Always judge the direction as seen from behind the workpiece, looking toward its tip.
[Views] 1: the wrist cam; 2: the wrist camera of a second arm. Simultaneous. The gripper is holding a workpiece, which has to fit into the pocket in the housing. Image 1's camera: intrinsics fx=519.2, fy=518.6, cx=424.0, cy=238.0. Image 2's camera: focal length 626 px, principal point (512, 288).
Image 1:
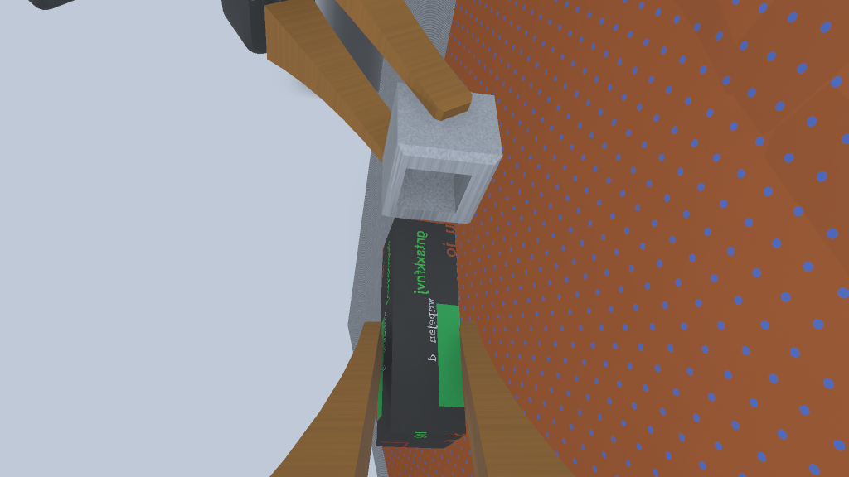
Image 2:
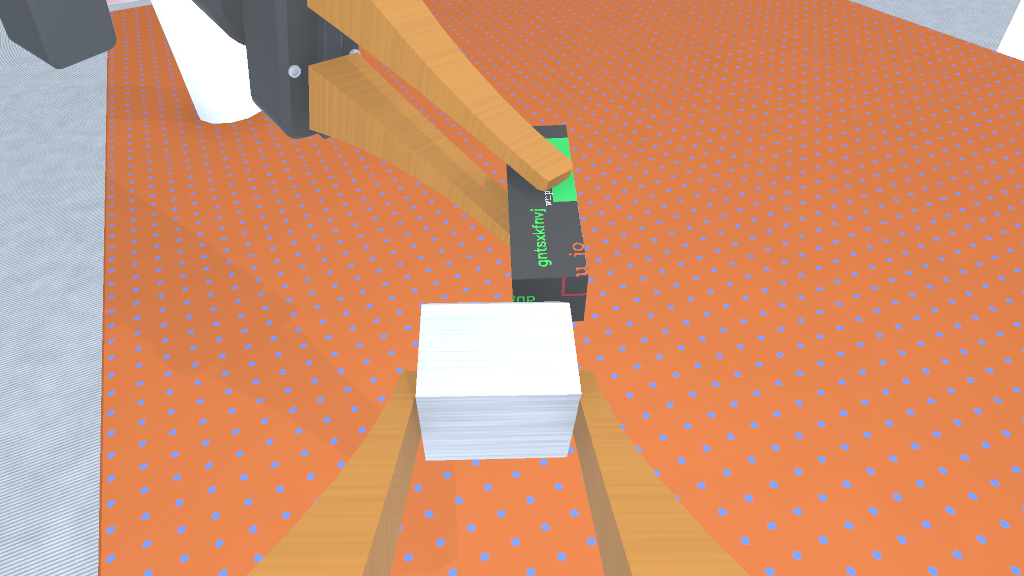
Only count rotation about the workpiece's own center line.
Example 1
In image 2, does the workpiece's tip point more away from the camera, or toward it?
Toward

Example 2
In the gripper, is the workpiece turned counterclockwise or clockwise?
Clockwise

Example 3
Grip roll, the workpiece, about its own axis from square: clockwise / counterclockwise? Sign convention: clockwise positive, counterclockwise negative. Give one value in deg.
+14.5
